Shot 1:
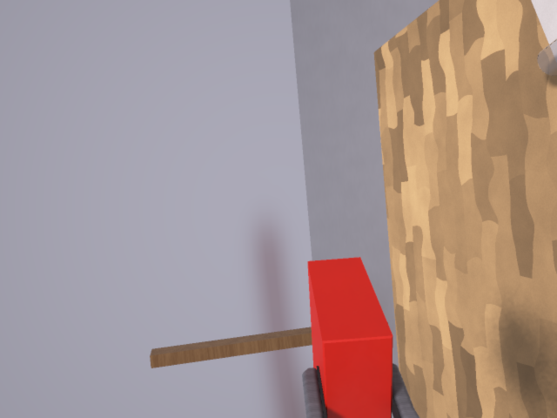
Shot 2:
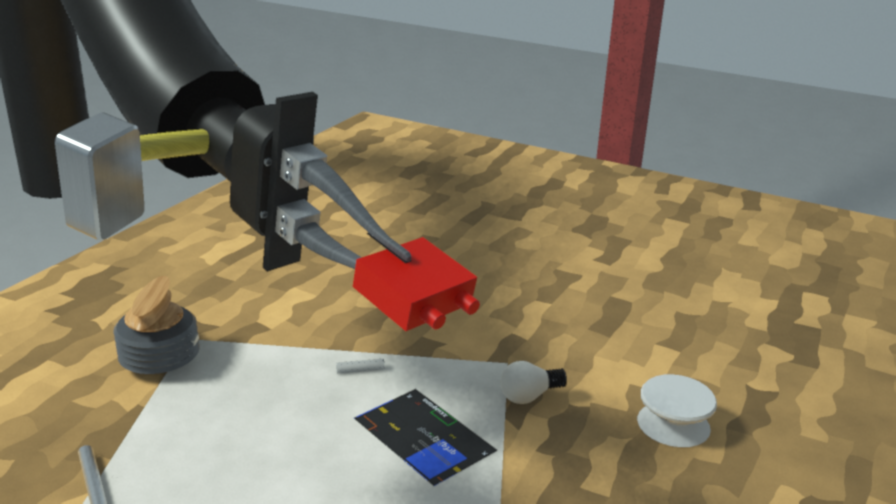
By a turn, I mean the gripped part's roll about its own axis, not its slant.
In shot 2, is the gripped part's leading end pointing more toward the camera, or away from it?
Toward
